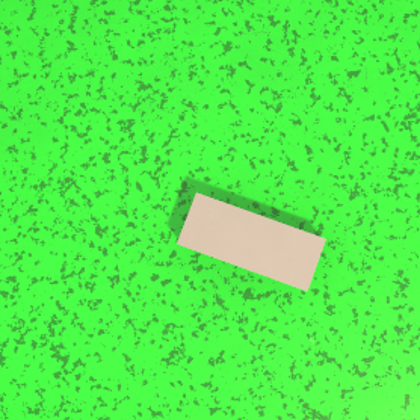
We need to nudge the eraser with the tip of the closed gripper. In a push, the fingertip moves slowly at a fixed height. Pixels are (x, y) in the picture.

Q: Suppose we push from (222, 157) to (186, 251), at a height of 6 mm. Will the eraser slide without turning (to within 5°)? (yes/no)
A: no
